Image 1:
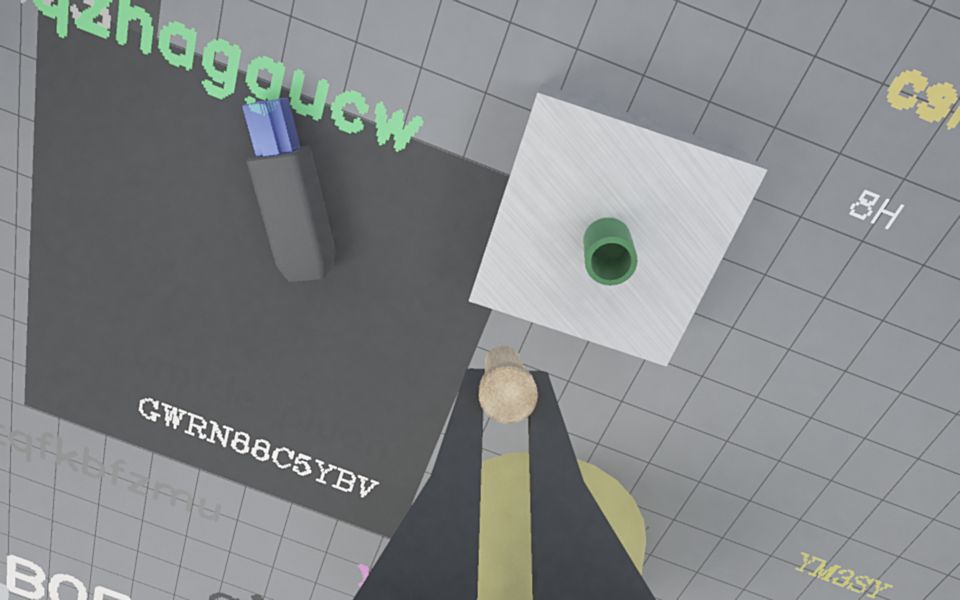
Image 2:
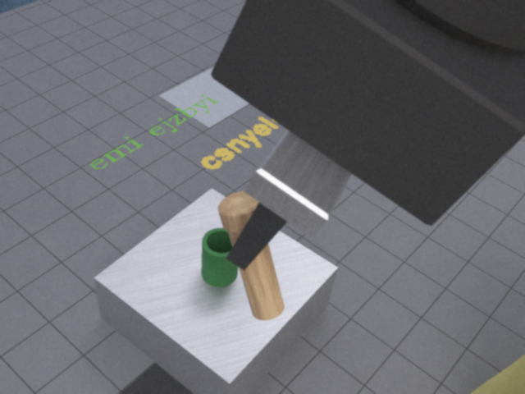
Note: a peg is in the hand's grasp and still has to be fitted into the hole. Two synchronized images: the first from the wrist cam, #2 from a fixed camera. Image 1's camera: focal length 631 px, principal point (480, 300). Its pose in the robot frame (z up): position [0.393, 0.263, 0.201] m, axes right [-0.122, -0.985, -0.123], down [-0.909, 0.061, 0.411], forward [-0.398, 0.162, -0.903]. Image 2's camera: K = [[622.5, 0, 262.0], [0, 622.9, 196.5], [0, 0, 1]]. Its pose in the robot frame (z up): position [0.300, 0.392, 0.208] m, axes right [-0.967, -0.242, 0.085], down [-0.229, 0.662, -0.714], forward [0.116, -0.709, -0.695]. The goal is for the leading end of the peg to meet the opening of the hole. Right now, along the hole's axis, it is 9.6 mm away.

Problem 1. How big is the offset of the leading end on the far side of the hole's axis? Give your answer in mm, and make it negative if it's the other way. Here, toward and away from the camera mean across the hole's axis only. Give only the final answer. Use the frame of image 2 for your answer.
-32.6
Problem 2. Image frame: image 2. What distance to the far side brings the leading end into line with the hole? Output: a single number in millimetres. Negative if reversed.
32.6
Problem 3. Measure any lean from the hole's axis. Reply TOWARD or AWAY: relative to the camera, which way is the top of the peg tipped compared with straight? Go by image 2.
AWAY
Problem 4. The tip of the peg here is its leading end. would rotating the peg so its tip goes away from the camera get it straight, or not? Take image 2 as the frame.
yes
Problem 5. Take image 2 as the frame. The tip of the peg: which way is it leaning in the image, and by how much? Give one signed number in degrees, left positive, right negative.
-18°
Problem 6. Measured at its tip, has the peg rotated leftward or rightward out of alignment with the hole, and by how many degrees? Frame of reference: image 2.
Rightward, 18°
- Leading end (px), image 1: (503, 364)
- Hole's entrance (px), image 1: (611, 261)
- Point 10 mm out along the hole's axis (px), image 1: (613, 276)
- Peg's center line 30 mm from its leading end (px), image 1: (507, 388)
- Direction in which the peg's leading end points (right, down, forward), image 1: [0.01, -0.07, 1.00]
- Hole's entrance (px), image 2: (221, 241)
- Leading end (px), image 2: (268, 308)
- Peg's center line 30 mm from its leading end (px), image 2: (245, 224)
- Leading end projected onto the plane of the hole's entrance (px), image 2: (265, 327)
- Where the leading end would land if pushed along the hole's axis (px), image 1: (506, 346)
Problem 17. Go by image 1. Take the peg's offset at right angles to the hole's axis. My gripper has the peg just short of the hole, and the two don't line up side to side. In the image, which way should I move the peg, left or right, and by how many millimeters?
Right, 26.5 mm
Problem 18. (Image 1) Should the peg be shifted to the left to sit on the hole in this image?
No
